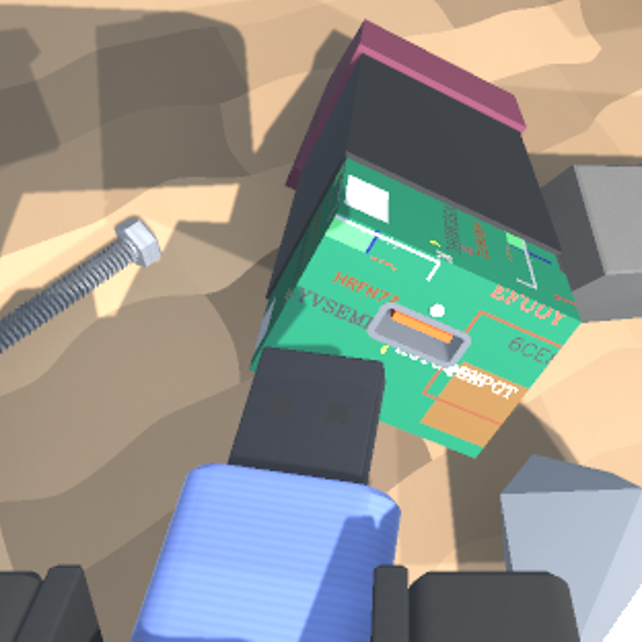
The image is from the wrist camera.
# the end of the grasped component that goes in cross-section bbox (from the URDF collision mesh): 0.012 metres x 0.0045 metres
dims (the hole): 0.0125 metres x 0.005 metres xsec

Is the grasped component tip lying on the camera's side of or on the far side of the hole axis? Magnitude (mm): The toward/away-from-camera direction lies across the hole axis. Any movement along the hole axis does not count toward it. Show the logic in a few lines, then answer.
Tip at (325, 363), hole at (419, 335)
Gap along the axis ≈ 28.9 mm
Pushed straight in, it lands at (346, 215)
Its miss has a component of 117.0 px towards the camera
Scale that way ≈ 5.93 px/mm
Offset = 117.0 / 5.93 = 19.7 mm
=> 19.7 mm to the camera's side

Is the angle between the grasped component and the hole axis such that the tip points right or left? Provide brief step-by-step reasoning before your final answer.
Tip at (325, 363)
20 mm back along its center line: (270, 591)
If it were straight, that would be at (298, 549)
The difference has a component of 34.1 px left
At about 12.99 px/mm, that's 34.1 / 12.99 = 2.6 mm
Its rear end leans asin(2.6 / 20) = 7° that way, so its tip points right
=> Right

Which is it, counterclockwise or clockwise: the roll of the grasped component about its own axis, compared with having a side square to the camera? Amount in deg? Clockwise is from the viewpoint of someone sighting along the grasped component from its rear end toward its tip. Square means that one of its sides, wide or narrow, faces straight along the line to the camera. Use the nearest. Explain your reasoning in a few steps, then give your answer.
Across its tip, its midline runs from (266, 356) to (385, 371)
Square to the camera, that would run from (265, 349) to (384, 377)
So it's rolled about 12° counterclockwise
=> 12 deg counterclockwise

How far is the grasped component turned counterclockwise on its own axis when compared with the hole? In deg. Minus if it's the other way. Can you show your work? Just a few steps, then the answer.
Across its tip, its midline runs from (266, 356) to (385, 371)
Matched to the hole, that would run from (268, 342) to (379, 383)
So it's rolled about 28° counterclockwise
=> 28

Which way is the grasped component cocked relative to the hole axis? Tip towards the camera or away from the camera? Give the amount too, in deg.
22 deg towards

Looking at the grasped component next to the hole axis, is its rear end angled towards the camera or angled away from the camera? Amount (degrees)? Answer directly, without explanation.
22 deg away
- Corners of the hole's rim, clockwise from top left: (389, 307), (465, 339), (448, 363), (373, 331)
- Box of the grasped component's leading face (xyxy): [262, 344, 386, 381]
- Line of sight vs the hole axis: 39 deg
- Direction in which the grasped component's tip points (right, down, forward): [0.15, -0.72, 0.68]
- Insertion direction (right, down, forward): [0.00, -0.43, 0.90]
